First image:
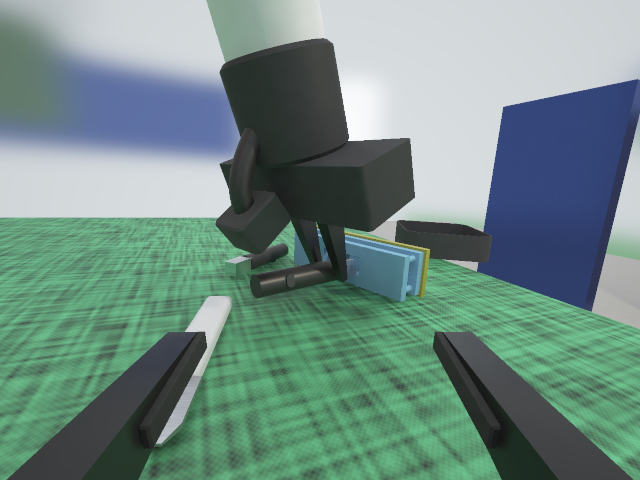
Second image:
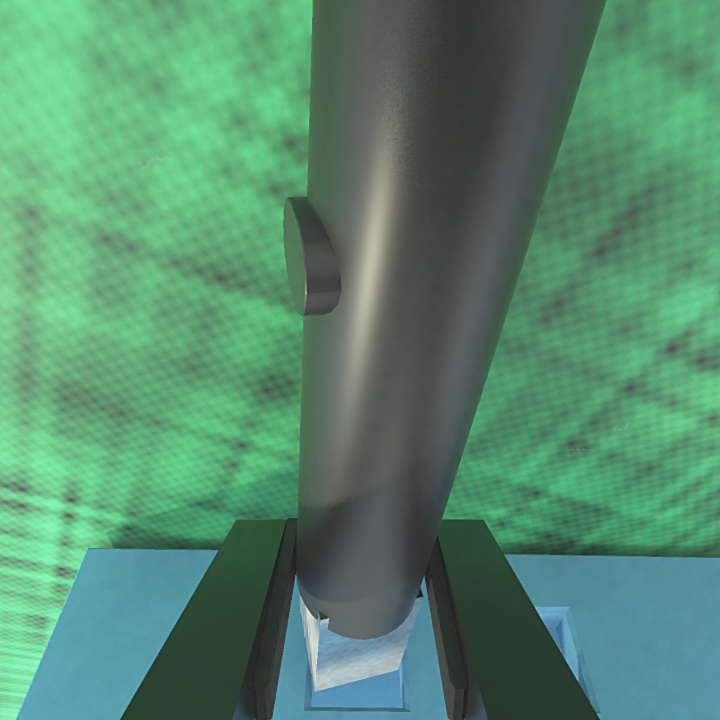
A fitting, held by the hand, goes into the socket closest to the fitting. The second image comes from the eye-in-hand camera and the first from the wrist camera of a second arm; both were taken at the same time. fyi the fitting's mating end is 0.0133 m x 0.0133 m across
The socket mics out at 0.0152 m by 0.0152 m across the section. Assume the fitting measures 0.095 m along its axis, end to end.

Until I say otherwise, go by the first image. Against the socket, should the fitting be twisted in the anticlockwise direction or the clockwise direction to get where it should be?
clockwise
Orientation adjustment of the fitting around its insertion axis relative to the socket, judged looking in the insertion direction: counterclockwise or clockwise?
clockwise
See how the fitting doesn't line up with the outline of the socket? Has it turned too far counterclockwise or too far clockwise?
counterclockwise
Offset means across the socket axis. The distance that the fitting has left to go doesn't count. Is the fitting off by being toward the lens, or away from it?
Toward the lens, 1 mm.
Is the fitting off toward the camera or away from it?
toward
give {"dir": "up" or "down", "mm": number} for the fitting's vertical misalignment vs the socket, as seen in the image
{"dir": "down", "mm": 1}
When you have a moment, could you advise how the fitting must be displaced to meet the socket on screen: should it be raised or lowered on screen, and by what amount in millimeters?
Raised, 1 mm
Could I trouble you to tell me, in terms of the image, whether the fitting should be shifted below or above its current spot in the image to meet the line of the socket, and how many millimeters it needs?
Above, 1 mm
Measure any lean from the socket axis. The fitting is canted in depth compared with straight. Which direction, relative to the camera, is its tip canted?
Toward the camera
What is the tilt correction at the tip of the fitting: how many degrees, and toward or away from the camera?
3.0° away from the camera
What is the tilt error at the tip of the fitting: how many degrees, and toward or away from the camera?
3.0° toward the camera
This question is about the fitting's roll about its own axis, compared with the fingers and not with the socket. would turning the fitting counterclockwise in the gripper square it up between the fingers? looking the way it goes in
no
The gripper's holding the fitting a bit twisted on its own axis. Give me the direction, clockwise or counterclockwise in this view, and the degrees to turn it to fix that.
Clockwise, 14.8°
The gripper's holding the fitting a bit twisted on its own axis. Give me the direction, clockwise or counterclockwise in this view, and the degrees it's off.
Counterclockwise, 14.8°
